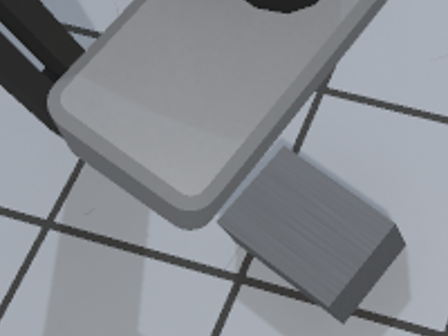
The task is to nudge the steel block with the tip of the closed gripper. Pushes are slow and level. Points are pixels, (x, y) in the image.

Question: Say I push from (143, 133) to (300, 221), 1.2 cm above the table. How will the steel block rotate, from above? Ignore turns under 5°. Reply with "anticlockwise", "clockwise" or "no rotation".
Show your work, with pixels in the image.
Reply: In the image, it goes mostly right.
The center of mass is at (313, 233). Projected to the push's height, it's at (309, 228).
The push's line passes through the center of mass.
Pushing right, through the center of mass, slides it with almost no turn.
Answer: no rotation
